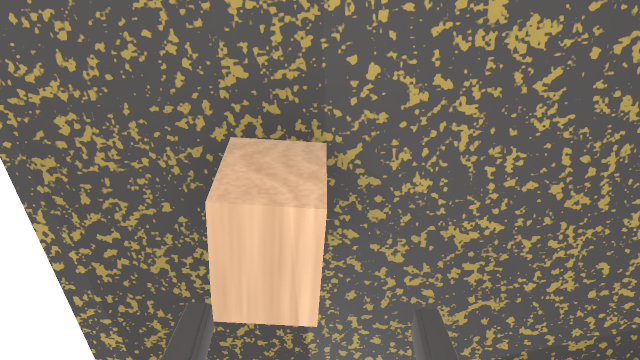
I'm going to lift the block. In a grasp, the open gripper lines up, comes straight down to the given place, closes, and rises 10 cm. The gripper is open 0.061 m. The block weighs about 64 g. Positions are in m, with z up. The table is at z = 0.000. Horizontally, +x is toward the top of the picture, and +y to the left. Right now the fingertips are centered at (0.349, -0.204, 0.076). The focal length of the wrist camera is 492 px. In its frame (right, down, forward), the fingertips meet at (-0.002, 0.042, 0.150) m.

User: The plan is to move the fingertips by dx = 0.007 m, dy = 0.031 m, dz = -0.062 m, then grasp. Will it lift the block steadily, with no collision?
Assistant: No
